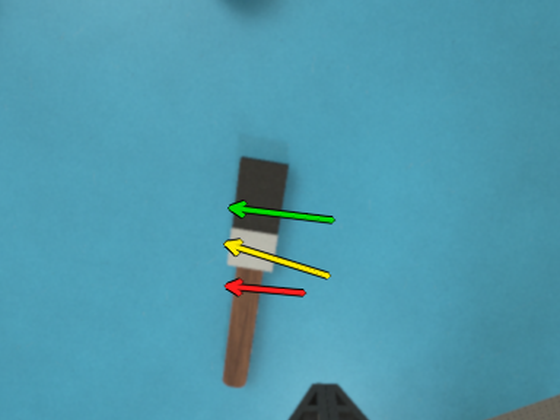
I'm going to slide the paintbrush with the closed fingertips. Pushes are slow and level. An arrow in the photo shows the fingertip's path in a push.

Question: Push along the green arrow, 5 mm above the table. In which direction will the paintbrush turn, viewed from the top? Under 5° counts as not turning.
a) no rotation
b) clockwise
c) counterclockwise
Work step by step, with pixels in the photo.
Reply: The push goes from (331, 220) to (231, 207).
In the photo, it goes mostly left.
The center of mass is at (250, 270).
The push's line passes above the center of mass.
Pushing left, above the center of mass, turns it counterclockwise.
Answer: c
